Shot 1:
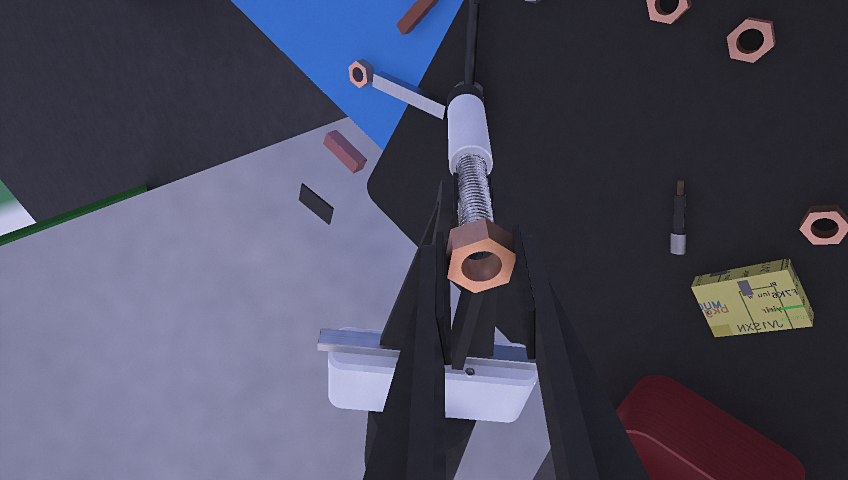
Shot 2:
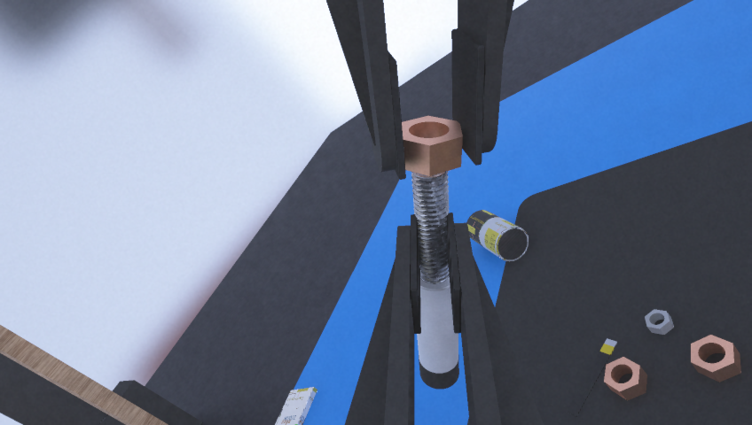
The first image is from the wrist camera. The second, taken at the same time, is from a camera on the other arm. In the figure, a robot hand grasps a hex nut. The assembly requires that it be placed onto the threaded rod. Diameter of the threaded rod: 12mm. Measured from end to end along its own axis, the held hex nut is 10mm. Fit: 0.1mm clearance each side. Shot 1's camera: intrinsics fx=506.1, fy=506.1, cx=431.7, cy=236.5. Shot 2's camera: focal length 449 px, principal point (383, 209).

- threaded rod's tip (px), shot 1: (477, 239)
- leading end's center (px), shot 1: (477, 245)
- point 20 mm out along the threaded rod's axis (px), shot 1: (481, 282)
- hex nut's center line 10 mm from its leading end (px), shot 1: (481, 266)
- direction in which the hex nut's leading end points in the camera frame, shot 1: [-0.04, -0.62, 0.78]
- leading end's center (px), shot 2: (428, 159)
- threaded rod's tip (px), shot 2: (429, 167)
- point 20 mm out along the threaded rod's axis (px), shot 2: (426, 108)
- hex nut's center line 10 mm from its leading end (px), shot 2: (428, 130)
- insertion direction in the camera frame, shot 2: [0.10, 0.82, 0.56]
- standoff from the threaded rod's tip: 3 mm
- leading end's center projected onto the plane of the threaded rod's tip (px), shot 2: (429, 167)
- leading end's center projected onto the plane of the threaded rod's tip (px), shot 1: (477, 239)

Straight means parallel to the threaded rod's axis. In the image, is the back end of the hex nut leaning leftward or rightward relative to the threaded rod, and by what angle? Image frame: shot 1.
Rightward, 3°

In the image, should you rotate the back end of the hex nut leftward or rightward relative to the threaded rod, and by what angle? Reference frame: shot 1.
Leftward, 3°

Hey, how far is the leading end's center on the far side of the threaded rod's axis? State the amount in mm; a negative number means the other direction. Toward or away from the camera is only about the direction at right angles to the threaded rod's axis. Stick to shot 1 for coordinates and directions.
0

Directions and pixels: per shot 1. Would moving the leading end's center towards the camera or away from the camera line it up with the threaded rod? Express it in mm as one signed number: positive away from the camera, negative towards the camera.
0

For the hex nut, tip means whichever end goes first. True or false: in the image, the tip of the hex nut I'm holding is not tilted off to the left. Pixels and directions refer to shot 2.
False

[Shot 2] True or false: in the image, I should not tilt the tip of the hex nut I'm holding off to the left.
True

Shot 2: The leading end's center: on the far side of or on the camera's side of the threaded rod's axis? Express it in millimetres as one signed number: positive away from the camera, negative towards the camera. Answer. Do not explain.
0

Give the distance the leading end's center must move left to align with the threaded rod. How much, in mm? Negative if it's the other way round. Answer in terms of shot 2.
0
